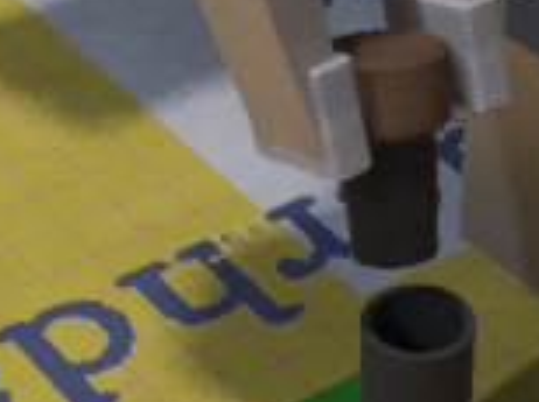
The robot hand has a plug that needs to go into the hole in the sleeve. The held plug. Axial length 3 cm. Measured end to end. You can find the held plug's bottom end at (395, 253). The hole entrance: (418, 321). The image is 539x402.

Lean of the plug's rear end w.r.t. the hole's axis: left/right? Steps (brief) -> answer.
Bottom at (395, 253)
20 mm back along its center line: (385, 114)
If it were straight, that would be at (397, 135)
The difference has a component of 12.6 px left
At about 7.49 px/mm, that's 12.6 / 7.49 = 1.7 mm
Its rear end leans asin(1.7 / 20) = 5° that way, so its bottom points right
So: left
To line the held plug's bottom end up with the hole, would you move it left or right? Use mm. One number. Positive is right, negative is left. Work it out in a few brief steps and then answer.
Bottom at (395, 253), hole at (418, 321)
Gap along the axis ≈ 10.4 mm
Pushed straight in, it lands at (394, 309)
Its miss has a component of 23.9 px left
Scale that way ≈ 6.97 px/mm
Offset = 23.9 / 6.97 = 3.4 mm
So: +3.4
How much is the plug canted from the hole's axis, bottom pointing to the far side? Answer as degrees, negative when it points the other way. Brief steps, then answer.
If it were straight, the plug would be seen about 51° from end-on
It's seen about 69° from end-on
Its rear end leans 69 - 51 = 18° to the far side, so its bottom points to the near side
So: -18
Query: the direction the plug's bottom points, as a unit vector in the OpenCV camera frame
[0.06, 0.89, 0.44]
